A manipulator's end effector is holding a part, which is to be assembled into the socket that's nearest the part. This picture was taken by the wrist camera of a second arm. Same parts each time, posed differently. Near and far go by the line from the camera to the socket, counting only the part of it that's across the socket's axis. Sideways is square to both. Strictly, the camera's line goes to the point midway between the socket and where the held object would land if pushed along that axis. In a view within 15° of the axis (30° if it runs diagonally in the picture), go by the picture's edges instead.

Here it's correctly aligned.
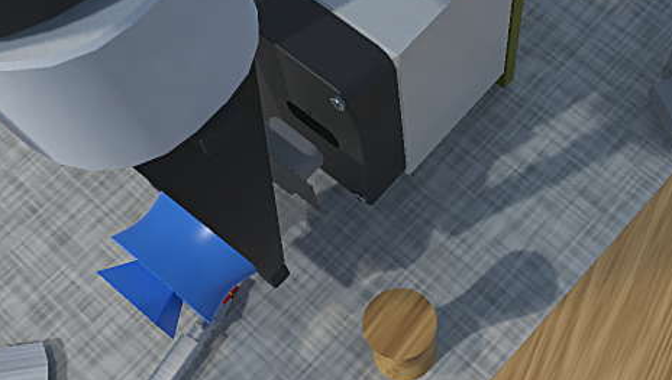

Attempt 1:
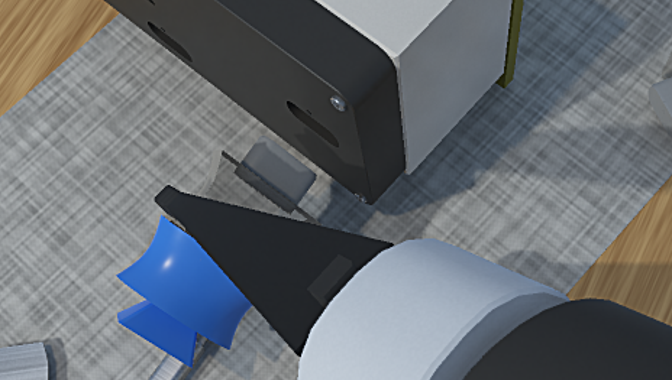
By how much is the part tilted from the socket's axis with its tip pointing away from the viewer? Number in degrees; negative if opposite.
-7

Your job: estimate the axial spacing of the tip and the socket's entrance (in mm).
13

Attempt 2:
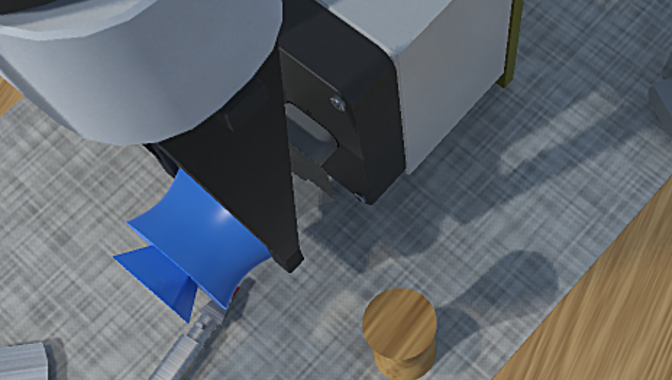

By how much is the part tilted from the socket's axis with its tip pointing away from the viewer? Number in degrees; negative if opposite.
0

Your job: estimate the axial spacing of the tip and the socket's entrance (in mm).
0

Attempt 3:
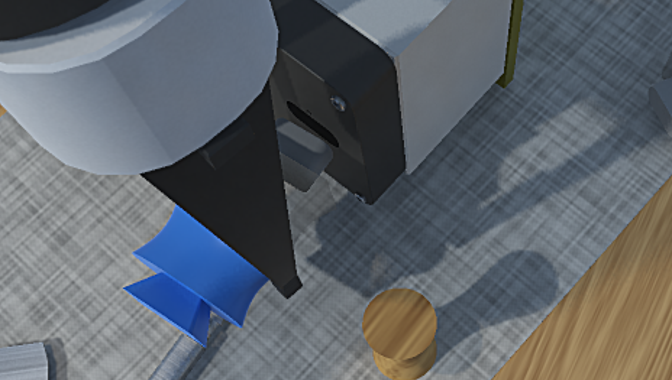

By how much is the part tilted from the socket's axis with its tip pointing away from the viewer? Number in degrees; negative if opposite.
3

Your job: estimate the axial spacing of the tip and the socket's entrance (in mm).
4

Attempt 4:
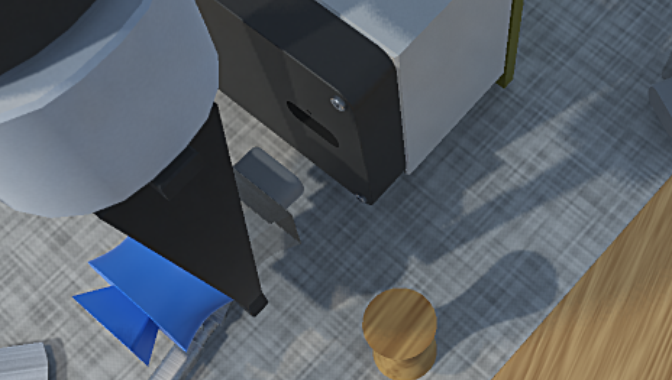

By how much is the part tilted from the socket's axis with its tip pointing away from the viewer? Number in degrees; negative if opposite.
3

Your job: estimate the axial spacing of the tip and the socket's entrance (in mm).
18

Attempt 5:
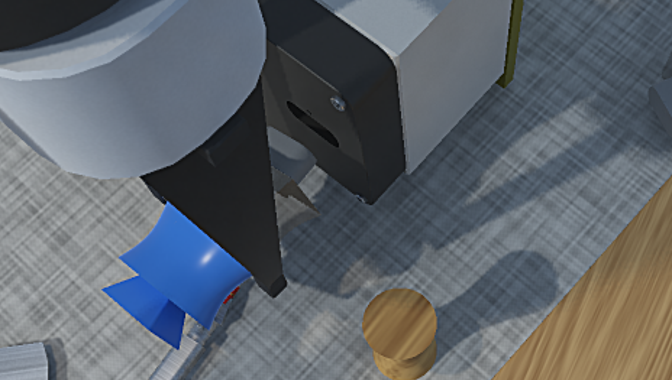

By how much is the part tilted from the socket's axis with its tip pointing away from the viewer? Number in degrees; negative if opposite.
-2

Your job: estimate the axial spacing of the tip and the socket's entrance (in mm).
9

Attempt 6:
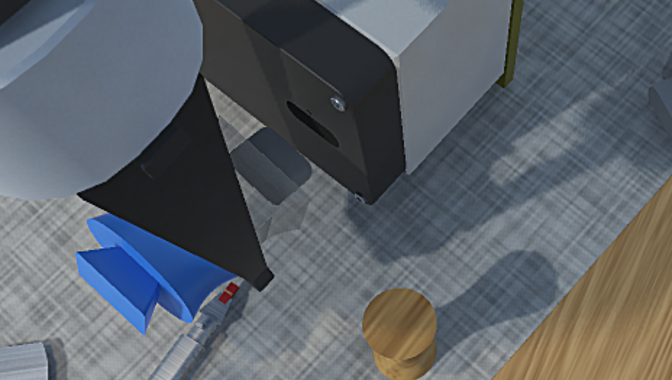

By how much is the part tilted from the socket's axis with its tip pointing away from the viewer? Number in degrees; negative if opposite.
15

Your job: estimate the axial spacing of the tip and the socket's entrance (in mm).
12

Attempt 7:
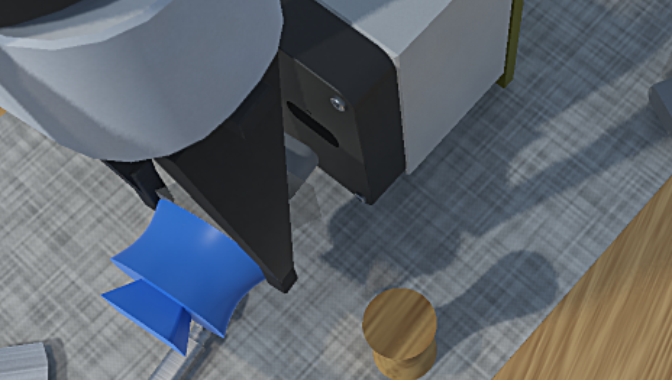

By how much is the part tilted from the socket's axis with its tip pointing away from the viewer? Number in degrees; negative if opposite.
5

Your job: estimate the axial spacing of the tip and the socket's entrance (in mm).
10
